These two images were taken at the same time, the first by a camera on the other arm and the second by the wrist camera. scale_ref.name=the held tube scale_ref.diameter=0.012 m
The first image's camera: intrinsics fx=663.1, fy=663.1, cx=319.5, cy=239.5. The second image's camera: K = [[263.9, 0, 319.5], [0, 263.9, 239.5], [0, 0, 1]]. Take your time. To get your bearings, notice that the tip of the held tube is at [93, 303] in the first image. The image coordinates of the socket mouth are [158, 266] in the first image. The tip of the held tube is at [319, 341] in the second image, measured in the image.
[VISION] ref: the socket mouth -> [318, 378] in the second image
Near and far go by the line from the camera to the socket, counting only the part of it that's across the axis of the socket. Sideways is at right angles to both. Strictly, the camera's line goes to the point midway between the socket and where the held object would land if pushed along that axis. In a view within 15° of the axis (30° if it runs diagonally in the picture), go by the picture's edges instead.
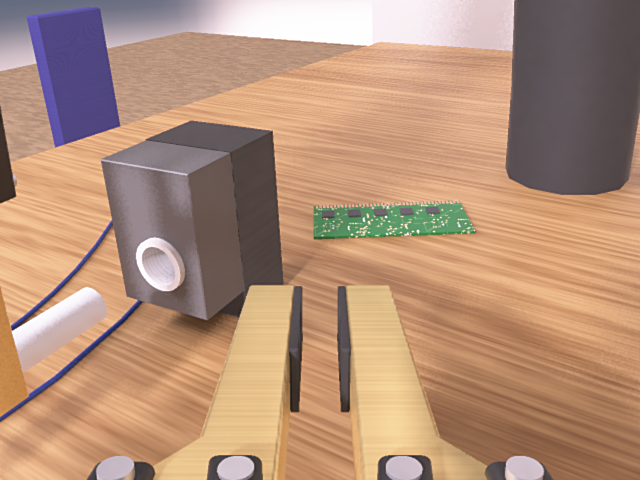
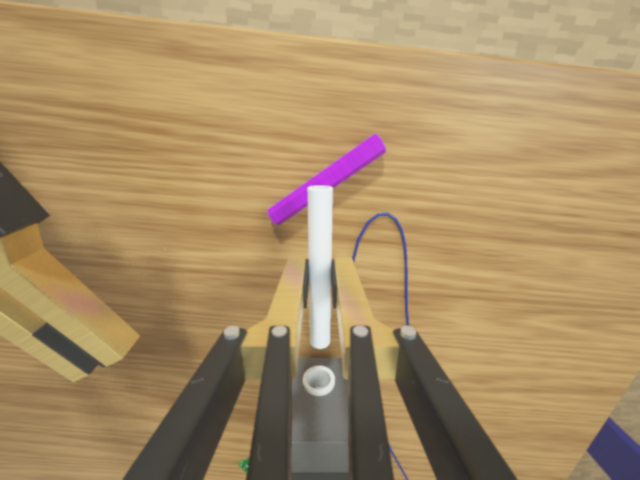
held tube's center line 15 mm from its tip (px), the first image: [57, 326]
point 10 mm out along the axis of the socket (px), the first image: [139, 278]
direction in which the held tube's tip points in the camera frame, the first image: [0.48, -0.40, 0.78]
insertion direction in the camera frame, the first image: [0.48, -0.40, 0.78]
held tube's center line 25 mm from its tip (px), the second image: [319, 305]
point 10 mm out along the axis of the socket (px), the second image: [318, 366]
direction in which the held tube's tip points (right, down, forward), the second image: [0.00, 0.94, 0.35]
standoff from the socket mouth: 31 mm
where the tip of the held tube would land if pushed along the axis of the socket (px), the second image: [319, 379]
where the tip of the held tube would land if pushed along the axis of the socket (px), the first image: [156, 263]

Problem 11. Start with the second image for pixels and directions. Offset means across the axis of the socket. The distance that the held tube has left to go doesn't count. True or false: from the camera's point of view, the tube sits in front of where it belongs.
True

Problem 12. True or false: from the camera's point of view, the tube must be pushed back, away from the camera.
True

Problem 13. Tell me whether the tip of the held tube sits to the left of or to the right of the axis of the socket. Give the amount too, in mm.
1 mm right

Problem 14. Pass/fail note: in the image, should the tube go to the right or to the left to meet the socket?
To the left
